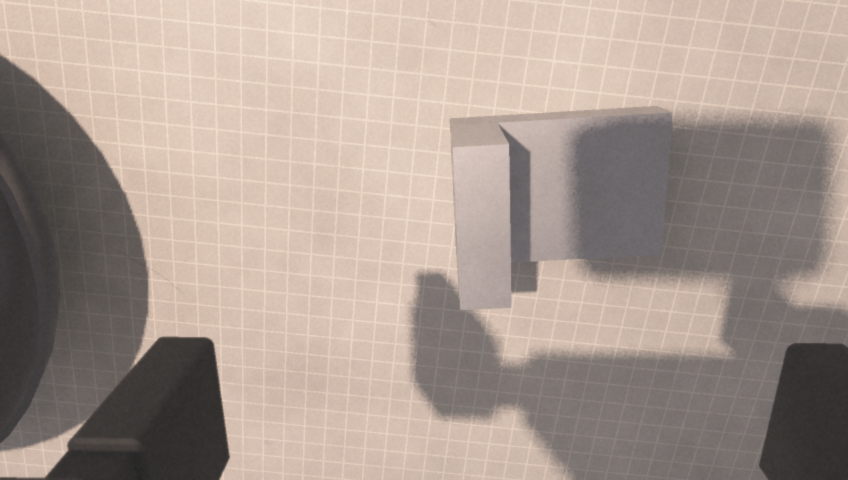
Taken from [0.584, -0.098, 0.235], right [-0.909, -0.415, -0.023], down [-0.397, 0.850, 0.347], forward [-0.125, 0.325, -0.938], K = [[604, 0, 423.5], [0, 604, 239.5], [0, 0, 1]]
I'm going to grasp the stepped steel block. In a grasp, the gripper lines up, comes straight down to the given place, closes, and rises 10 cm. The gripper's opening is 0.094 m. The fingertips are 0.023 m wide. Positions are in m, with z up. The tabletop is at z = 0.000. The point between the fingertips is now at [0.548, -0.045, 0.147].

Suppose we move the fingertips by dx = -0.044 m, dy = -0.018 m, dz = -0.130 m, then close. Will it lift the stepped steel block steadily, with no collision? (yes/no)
no

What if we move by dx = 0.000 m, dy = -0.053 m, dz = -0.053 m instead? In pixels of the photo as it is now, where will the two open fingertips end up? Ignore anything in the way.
[373, 83] and [790, 83]

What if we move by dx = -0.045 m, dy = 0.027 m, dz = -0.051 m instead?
[410, 423] and [753, 428]

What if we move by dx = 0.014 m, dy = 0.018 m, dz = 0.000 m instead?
[117, 447] and [642, 454]

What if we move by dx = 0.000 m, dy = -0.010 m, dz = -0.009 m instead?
[256, 329] and [780, 334]

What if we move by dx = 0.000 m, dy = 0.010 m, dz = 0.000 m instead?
[206, 442] and [737, 449]

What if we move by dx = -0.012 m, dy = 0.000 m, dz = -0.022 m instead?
[314, 359] and [766, 363]
